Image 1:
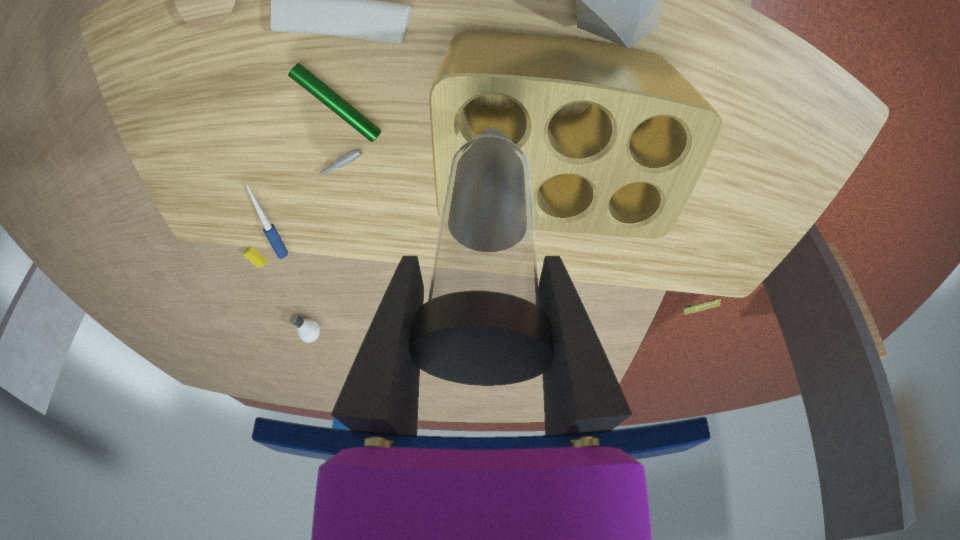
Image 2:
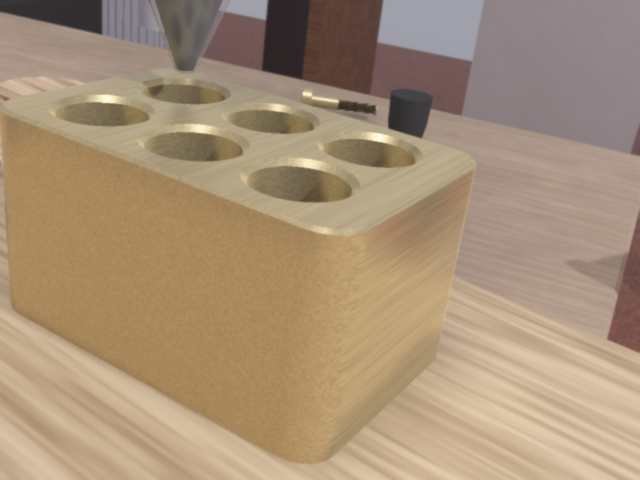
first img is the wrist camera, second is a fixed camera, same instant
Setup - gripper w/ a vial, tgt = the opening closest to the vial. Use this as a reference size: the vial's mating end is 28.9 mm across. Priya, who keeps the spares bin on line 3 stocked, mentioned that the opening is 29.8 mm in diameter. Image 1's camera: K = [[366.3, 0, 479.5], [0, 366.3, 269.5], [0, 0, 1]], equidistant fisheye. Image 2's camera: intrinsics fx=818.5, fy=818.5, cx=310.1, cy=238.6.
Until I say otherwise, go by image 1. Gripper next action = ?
It's lined up and straight, so guide it straight in.

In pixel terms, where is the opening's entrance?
[492, 126]

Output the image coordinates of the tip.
[491, 134]

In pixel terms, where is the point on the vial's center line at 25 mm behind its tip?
[490, 168]

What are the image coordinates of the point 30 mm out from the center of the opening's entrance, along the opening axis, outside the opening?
[490, 165]

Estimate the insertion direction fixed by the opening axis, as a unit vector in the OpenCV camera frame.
[0.05, -0.79, 0.62]

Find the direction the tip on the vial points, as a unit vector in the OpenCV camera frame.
[0.05, -0.79, 0.61]

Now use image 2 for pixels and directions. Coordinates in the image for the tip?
[185, 71]

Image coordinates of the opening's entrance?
[184, 90]

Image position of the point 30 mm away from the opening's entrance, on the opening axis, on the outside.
[187, 6]

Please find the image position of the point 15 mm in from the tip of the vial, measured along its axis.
[186, 29]

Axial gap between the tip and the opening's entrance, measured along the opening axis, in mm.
7.0 mm

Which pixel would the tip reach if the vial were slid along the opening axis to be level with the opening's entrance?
[184, 90]

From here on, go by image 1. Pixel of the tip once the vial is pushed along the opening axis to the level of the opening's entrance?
[492, 126]
